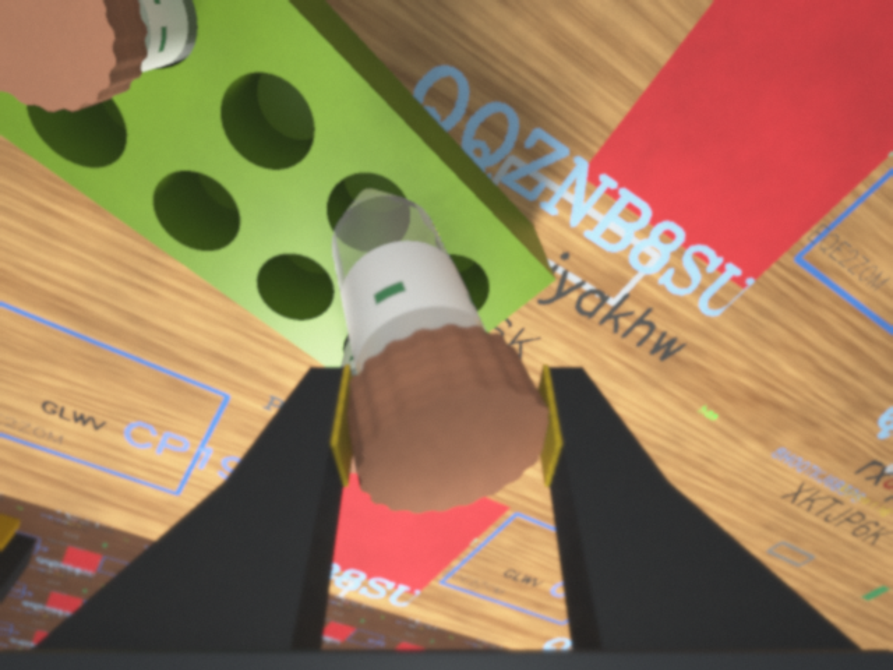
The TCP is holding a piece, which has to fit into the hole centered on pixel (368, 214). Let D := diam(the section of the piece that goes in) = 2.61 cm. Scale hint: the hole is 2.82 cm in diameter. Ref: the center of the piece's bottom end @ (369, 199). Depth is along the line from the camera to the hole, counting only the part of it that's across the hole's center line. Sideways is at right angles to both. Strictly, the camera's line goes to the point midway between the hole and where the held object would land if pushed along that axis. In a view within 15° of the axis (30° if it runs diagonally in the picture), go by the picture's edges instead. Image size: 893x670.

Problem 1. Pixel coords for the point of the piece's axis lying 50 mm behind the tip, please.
(407, 310)
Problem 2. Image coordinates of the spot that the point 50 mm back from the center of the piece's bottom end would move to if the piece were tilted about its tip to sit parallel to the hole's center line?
(342, 285)
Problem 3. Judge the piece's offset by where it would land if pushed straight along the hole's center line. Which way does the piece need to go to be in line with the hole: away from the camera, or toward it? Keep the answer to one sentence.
It needs to go away from the camera.
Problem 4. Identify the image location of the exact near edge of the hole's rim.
(380, 174)
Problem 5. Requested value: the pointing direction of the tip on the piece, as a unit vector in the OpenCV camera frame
[-0.27, -0.66, 0.71]
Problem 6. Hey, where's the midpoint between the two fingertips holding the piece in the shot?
(446, 387)
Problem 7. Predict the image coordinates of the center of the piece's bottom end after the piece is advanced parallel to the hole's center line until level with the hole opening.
(377, 172)
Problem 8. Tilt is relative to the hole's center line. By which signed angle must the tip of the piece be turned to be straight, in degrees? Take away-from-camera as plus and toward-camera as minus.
+3°
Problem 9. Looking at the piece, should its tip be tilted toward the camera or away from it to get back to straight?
away
